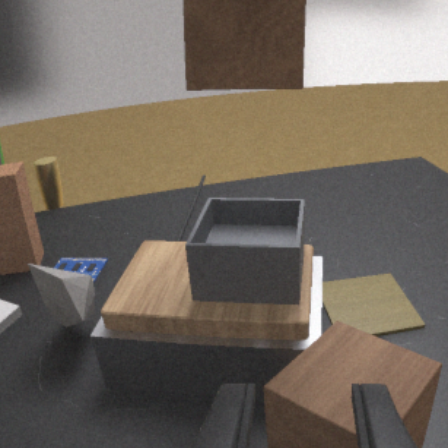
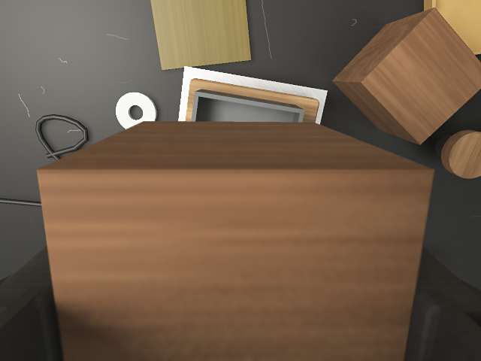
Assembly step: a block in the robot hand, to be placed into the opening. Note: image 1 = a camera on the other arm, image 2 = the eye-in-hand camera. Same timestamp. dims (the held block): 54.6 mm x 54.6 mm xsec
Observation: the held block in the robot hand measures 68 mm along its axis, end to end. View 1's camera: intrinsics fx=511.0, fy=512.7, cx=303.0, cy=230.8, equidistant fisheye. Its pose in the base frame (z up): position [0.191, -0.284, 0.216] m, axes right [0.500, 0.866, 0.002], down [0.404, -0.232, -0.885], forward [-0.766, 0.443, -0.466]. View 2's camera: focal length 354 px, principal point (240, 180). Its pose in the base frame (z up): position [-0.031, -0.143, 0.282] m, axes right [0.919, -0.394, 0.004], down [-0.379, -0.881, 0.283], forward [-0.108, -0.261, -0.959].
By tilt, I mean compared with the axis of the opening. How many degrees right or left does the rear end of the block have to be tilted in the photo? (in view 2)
3° left.
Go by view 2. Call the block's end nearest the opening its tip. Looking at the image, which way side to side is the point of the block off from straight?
Left
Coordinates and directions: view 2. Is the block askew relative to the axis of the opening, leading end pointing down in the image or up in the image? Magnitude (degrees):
1 degree down
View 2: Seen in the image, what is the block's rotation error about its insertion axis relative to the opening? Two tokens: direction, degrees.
anticlockwise 9
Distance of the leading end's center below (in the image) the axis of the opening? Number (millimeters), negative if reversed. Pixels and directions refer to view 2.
-1
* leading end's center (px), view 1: (244, 76)
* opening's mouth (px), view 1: (249, 220)
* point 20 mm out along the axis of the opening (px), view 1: (247, 187)
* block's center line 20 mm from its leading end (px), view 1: (244, 38)
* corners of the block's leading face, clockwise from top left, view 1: (196, 66), (293, 65), (303, 89), (186, 91)
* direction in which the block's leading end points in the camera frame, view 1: [-0.03, 0.86, 0.51]
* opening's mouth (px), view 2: (241, 154)
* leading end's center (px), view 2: (229, 202)
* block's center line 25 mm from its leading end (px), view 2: (231, 231)
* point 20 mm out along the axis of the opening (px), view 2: (241, 163)
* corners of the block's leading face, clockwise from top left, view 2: (143, 120), (313, 122), (303, 272), (152, 275)
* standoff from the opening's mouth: 80 mm
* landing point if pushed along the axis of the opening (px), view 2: (233, 153)
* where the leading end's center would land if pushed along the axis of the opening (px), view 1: (250, 216)
